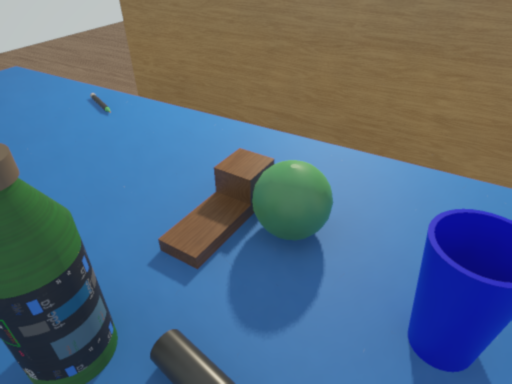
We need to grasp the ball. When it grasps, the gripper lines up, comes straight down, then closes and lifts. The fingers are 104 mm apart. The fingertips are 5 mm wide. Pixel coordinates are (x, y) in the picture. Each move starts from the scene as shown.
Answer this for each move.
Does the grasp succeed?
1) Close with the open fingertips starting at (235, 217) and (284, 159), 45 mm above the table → No
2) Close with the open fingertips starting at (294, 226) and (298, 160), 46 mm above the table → Yes
